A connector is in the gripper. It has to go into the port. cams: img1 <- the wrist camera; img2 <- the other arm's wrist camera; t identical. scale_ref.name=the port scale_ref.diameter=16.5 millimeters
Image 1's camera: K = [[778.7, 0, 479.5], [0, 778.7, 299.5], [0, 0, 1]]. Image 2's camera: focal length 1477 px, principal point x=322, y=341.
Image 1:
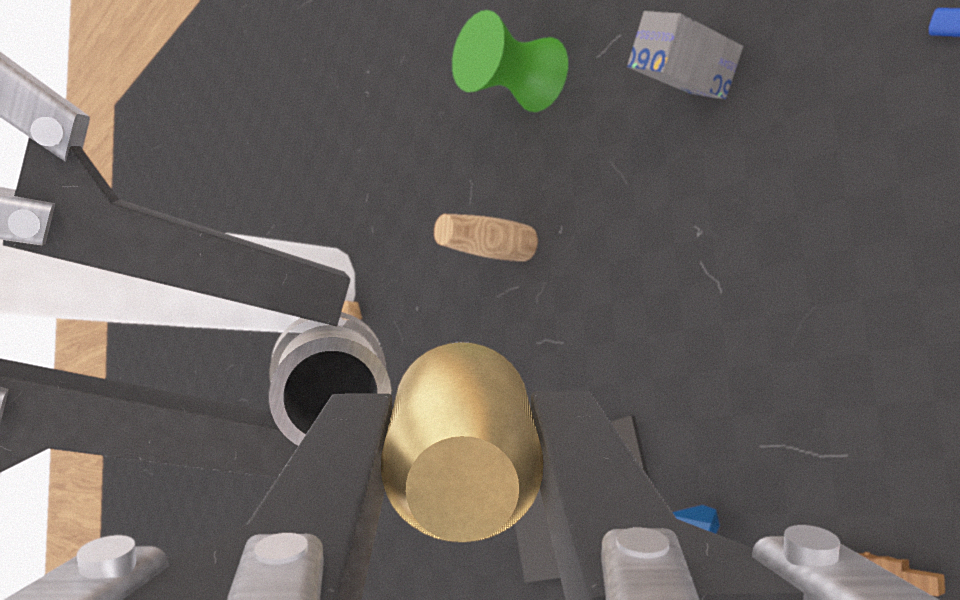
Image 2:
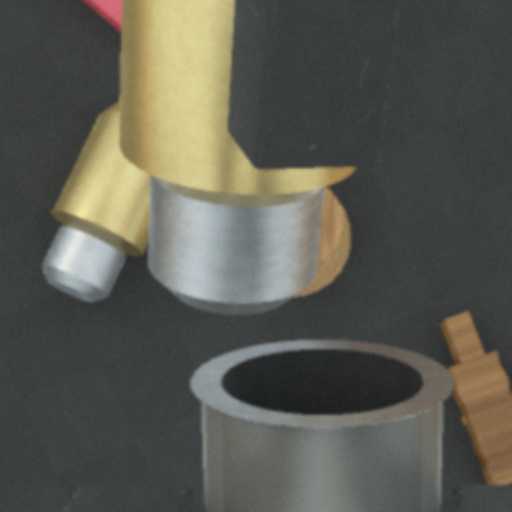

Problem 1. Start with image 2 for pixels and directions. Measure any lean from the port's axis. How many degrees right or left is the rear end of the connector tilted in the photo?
4.5° right.

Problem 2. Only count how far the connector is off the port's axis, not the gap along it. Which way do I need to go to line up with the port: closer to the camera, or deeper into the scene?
Closer to the camera.

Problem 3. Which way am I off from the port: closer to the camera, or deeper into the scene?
Deeper into the scene.

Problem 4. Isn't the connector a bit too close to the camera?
No

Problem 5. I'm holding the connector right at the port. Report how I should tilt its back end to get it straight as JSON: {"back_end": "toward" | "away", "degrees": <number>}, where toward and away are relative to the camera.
{"back_end": "away", "degrees": 9.9}

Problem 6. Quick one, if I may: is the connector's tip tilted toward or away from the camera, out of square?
Away

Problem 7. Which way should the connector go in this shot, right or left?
It should go right.

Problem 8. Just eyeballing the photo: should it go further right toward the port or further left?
It should go further right.

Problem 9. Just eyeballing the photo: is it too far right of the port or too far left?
It's too far left.
